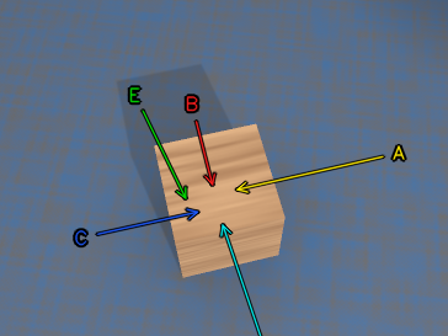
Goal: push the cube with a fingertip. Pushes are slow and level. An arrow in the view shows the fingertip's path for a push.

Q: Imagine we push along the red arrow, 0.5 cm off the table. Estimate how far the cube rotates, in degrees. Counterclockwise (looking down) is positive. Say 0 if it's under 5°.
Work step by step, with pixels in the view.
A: The push goes from (196, 121) to (212, 184).
In the view, it goes mostly down.
The center of mass is at (218, 202). Projected to the push's height, it's at (219, 216).
The push's line passes through the center of mass.
Pushing down, through the center of mass, slides it with almost no turn.
Answer: 0
